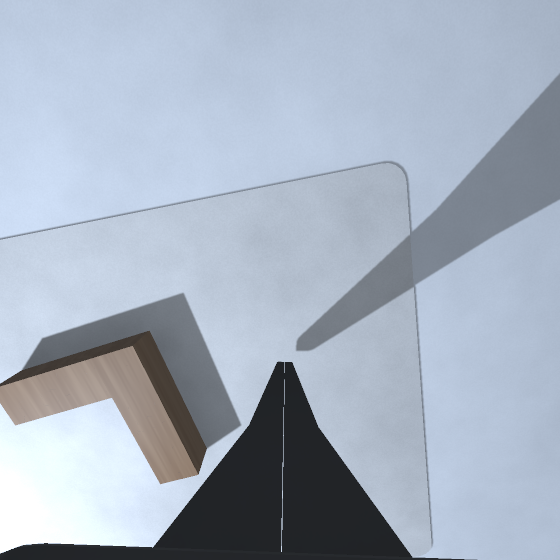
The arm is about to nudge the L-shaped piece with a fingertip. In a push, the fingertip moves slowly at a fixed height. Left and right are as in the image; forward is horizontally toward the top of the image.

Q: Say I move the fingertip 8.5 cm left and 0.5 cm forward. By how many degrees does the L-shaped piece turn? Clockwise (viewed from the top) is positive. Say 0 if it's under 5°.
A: -21
